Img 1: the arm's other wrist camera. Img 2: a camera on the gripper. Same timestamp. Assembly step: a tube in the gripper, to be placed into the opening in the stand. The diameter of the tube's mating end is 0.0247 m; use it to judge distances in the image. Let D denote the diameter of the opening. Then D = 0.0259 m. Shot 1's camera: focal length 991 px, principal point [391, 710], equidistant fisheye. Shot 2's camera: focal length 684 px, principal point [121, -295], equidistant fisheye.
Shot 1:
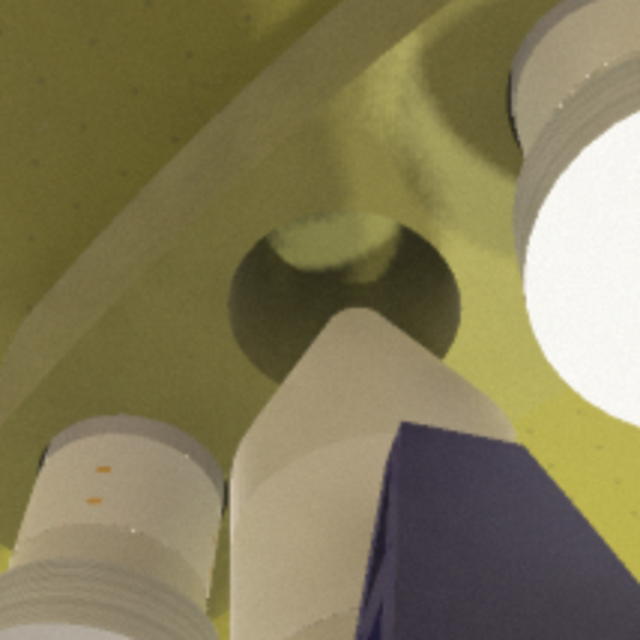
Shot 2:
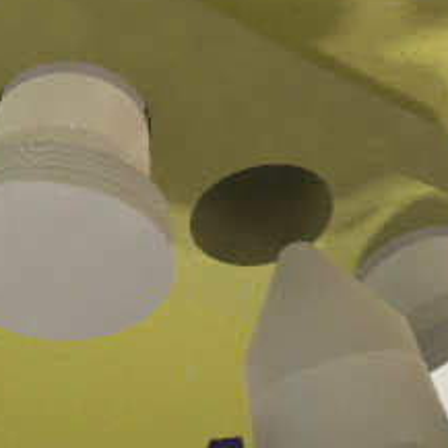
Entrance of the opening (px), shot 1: [344, 312]
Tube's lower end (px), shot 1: [356, 332]
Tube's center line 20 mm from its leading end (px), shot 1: [375, 463]
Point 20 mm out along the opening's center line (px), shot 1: [336, 425]
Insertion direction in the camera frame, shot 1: [0.00, -0.83, 0.56]
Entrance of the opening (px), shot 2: [262, 218]
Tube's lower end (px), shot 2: [296, 253]
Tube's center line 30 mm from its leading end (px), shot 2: [338, 393]
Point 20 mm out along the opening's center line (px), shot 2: [283, 293]
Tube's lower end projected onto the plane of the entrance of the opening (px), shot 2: [285, 218]
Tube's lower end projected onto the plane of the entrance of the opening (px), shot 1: [358, 282]

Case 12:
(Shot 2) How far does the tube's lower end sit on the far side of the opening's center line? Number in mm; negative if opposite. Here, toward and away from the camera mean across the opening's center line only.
2

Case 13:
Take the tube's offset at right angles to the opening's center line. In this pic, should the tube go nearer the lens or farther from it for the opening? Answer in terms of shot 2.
Nearer

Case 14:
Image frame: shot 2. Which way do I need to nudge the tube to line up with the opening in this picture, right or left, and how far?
Left, 4 mm

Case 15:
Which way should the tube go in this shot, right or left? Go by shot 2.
It should go left.

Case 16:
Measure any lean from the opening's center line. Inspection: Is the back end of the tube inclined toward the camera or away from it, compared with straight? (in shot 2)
The back end is inclined 6° away from the camera.

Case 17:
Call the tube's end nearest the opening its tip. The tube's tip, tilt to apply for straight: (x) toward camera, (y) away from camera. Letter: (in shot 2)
y

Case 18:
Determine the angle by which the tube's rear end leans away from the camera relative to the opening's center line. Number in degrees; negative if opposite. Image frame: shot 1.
0
